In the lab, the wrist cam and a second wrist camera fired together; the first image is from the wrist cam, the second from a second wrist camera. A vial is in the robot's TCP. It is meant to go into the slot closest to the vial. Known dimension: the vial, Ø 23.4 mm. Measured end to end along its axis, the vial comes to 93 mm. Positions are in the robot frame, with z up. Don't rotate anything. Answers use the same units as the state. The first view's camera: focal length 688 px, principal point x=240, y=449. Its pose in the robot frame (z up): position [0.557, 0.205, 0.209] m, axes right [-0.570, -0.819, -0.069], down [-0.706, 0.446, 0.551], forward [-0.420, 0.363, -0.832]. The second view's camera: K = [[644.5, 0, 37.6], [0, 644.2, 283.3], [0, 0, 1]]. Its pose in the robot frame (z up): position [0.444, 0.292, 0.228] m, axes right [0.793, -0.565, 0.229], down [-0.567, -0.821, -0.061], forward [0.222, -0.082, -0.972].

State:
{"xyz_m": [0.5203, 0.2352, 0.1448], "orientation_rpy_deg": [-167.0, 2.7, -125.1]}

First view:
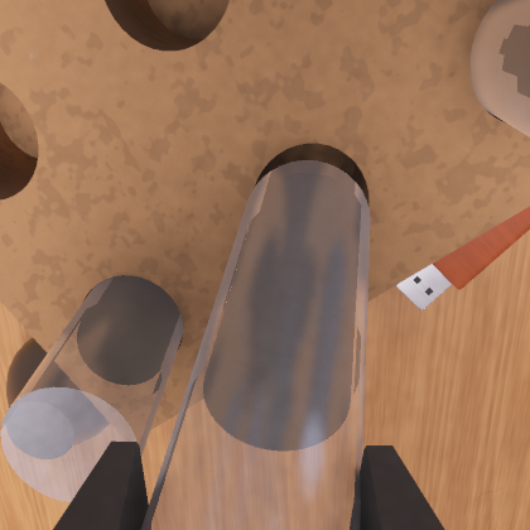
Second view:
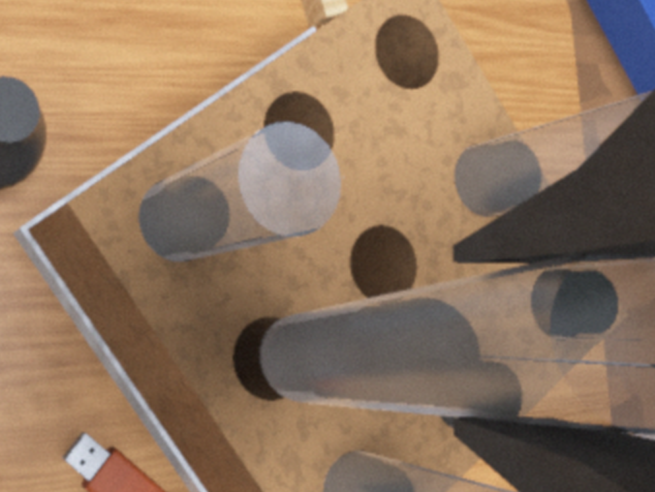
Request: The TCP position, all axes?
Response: [0.5203, 0.2352, 0.1448]
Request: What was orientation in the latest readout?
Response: [-167.0, 2.7, -125.1]
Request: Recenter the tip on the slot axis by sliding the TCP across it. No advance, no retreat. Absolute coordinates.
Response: [0.5193, 0.2349, 0.1448]
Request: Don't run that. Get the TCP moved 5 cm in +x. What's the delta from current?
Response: [0.0500, 0.0000, 0.0000]
